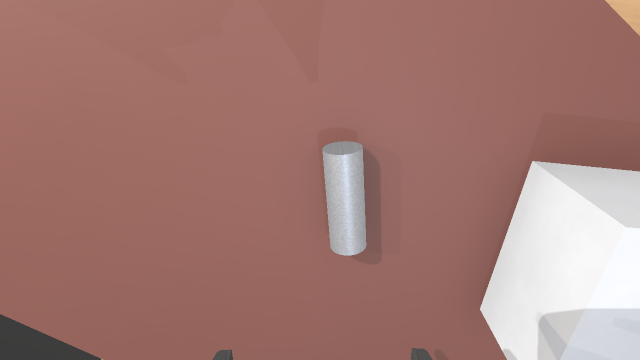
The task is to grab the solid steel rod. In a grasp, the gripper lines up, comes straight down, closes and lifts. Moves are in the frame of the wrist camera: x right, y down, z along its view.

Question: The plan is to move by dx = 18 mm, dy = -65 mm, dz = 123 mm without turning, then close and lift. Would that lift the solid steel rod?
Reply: Yes.

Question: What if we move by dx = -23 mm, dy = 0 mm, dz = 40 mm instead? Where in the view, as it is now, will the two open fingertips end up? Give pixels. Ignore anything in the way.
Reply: (200, 311) and (334, 310)

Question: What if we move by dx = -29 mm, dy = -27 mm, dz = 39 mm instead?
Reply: (185, 248) and (320, 247)

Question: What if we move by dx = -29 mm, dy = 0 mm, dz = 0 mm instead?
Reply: (143, 354) and (322, 352)

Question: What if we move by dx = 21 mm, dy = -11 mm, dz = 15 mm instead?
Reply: (299, 304) and (458, 303)

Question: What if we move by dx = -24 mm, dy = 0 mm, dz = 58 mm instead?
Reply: (209, 298) and (330, 297)

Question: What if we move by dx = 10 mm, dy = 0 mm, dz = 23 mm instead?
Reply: (271, 326) and (421, 325)
